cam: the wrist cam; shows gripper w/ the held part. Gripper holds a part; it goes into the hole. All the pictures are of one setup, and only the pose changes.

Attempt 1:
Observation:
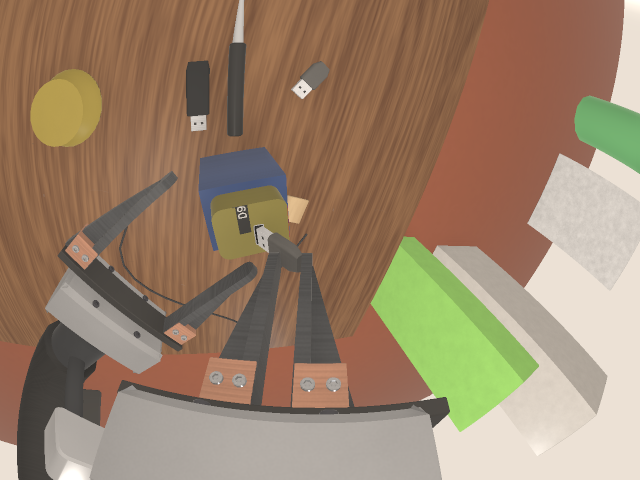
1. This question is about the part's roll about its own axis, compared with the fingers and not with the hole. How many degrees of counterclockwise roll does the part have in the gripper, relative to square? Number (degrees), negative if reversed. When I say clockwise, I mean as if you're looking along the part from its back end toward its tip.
-2

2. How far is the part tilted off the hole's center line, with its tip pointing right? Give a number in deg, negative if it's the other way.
-24

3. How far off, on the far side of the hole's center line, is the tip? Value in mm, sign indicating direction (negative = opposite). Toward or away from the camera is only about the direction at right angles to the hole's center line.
-0.3

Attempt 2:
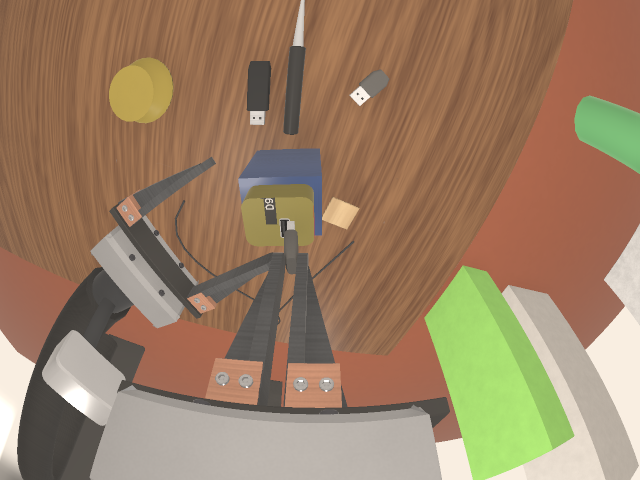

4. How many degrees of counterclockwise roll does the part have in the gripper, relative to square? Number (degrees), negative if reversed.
0

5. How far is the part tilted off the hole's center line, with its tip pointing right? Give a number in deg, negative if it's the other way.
-4

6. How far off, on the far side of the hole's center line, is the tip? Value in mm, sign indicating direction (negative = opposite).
-2.2
